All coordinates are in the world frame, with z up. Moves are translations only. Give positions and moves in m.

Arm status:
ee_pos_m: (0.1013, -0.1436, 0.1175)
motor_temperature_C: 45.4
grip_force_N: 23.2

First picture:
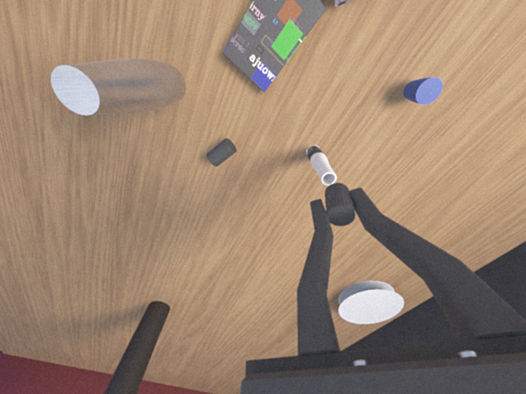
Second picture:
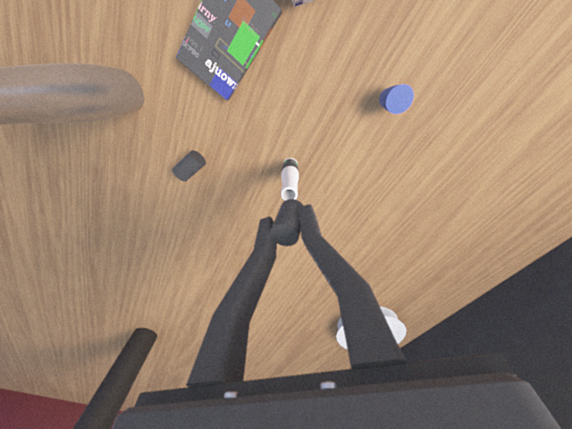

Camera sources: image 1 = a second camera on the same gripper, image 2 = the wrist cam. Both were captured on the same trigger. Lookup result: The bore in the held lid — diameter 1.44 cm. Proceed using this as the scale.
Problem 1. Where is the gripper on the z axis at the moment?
0.1175
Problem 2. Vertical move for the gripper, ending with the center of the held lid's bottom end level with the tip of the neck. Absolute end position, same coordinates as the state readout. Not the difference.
(0.1013, -0.1436, 0.1014)
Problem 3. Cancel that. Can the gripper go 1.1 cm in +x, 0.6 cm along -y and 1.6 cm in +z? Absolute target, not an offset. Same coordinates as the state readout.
(0.1123, -0.1496, 0.1335)
